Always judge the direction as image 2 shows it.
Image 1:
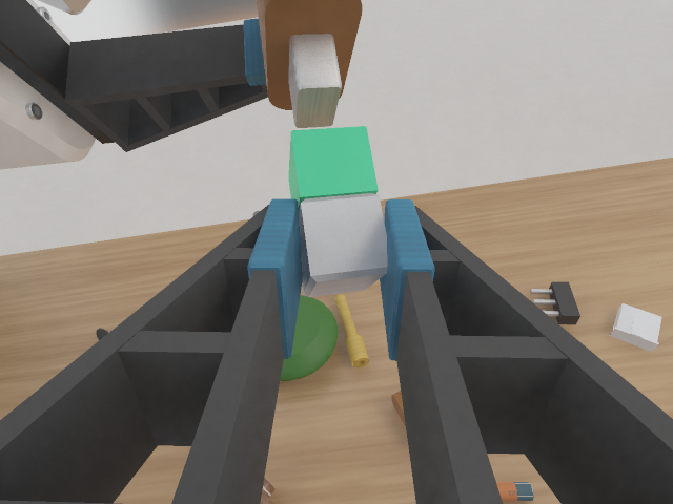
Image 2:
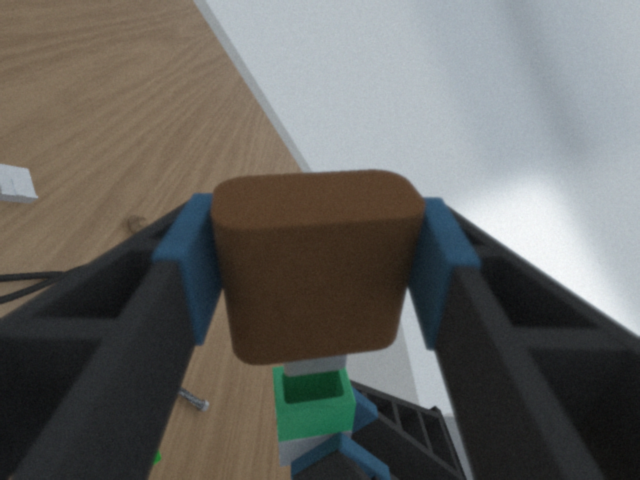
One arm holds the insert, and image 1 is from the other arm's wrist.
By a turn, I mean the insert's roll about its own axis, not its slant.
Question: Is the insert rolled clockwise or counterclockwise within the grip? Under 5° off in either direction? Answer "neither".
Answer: Counterclockwise
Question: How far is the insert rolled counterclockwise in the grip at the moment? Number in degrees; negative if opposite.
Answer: +11
